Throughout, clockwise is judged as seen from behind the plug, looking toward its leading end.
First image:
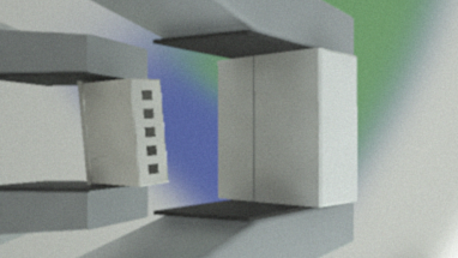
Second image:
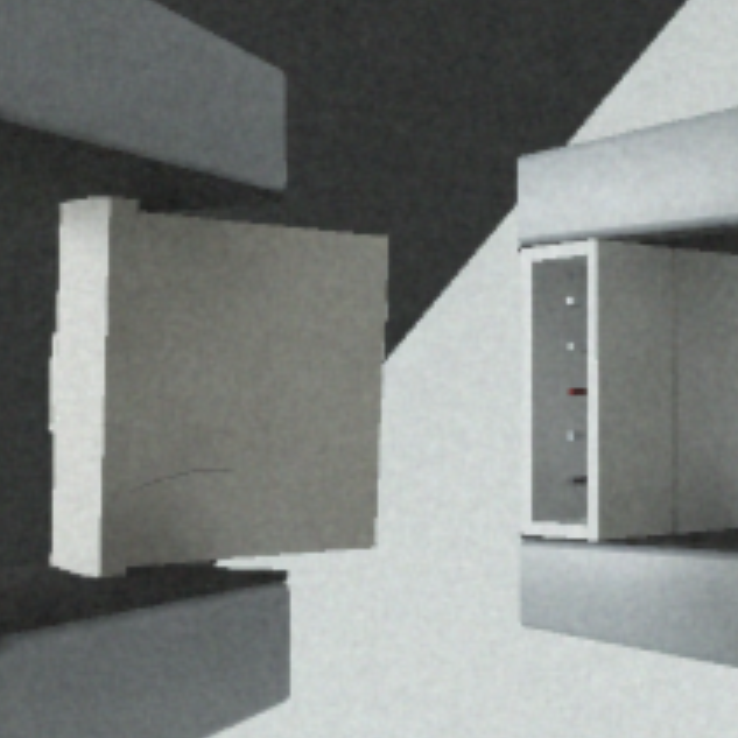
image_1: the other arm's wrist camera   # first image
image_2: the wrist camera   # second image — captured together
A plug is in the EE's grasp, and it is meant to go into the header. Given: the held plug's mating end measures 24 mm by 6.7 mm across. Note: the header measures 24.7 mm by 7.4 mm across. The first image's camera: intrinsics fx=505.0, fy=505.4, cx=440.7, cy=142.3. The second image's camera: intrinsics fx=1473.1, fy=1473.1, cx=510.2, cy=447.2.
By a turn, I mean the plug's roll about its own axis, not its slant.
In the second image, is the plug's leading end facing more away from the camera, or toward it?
Away

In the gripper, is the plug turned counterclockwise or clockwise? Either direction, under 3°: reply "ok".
Clockwise

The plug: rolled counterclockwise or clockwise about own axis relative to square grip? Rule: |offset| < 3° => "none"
Clockwise
